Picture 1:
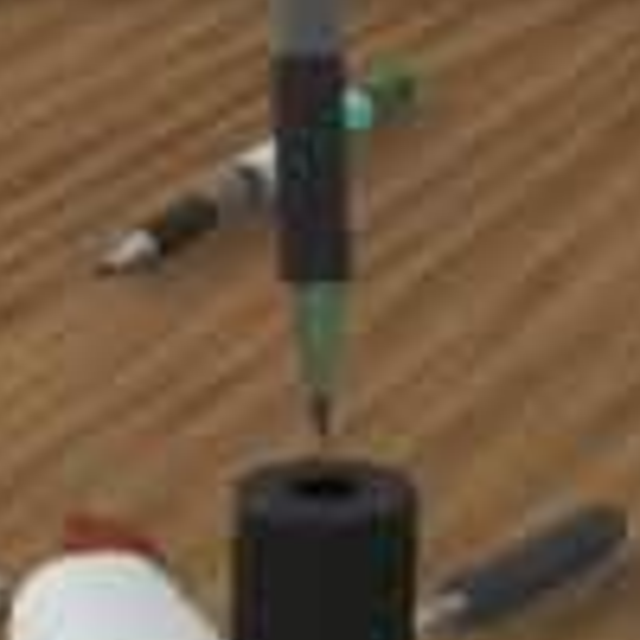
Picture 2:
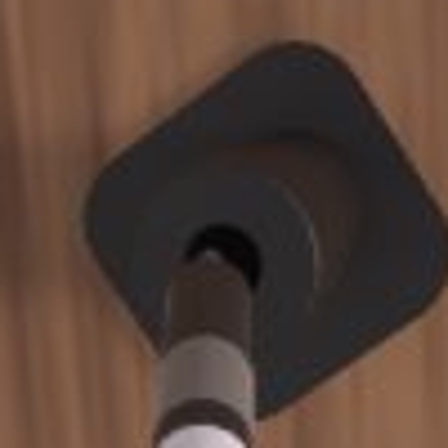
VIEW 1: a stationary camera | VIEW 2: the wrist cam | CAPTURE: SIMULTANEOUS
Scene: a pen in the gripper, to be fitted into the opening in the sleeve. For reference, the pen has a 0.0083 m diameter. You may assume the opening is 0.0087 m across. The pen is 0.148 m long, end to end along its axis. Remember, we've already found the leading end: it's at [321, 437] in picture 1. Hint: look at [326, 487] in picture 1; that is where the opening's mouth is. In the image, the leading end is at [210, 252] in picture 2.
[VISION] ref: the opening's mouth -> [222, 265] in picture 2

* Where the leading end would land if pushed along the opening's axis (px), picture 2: [219, 246]
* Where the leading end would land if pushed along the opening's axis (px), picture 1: [320, 493]
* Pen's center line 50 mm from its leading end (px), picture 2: [204, 406]
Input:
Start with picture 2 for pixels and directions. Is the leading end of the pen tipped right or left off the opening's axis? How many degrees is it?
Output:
Left, 8°
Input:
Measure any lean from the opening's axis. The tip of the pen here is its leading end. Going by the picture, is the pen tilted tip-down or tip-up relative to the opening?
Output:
tip-up
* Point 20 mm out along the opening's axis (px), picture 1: [329, 319]
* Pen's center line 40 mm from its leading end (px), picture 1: [308, 84]
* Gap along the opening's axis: 0.67 cm
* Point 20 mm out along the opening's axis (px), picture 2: [193, 287]
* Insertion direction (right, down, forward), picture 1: [-0.04, 0.97, 0.22]
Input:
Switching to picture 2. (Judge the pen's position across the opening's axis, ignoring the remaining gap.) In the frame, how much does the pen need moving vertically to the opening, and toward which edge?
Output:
2.0 mm, toward the bottom edge
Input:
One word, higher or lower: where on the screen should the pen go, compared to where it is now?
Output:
lower
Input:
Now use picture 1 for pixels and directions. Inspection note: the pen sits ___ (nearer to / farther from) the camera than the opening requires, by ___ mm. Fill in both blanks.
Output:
Nearer to, 2.0 mm
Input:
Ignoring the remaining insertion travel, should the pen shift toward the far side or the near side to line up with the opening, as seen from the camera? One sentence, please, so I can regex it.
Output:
It should shift toward the far side.
